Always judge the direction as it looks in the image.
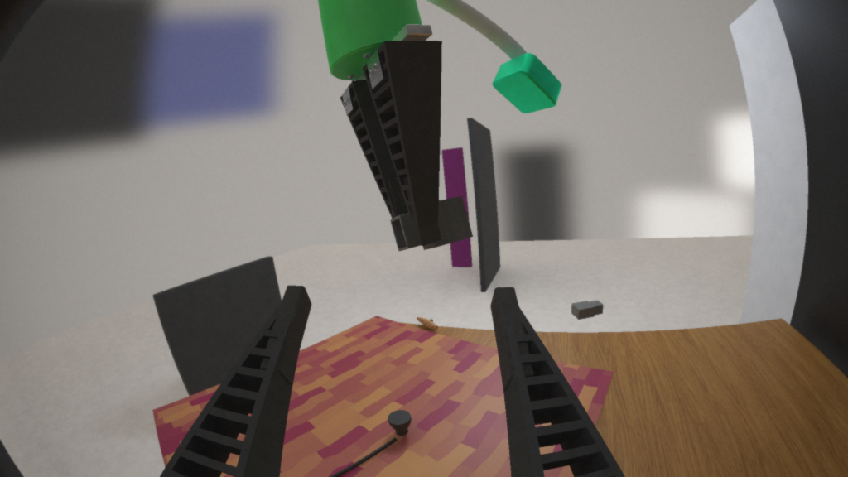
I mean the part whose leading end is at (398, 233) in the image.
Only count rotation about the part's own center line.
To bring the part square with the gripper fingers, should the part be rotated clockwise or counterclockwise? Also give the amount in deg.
Clockwise, 14 deg
